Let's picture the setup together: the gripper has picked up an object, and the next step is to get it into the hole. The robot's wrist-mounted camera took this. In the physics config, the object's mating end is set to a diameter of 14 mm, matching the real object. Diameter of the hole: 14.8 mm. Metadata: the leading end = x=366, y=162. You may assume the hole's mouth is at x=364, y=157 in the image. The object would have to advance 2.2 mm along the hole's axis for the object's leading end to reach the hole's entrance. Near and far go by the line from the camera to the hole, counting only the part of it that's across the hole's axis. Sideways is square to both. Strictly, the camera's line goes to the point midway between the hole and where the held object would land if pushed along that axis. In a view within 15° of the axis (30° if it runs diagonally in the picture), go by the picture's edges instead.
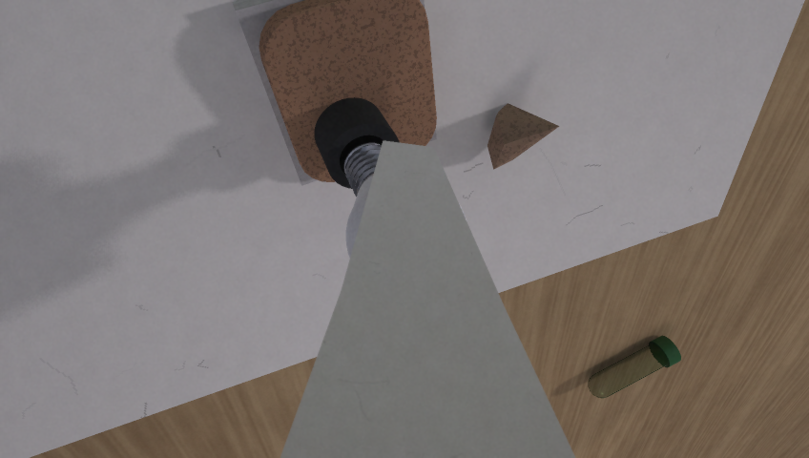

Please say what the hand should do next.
It's lined up and straight, so slide it straight in.
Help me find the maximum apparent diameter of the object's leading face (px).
48
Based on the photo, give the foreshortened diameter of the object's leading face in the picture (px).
37
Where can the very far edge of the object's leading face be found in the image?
x=375, y=178
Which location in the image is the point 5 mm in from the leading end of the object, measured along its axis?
x=372, y=172
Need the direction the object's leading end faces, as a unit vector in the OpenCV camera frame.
[-0.36, -0.65, 0.67]
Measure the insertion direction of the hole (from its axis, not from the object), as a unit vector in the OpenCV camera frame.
[-0.36, -0.65, 0.67]
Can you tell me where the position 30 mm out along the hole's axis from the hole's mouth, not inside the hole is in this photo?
x=402, y=226
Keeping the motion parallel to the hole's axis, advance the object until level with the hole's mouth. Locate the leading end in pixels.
x=364, y=158
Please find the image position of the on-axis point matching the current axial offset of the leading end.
x=367, y=162
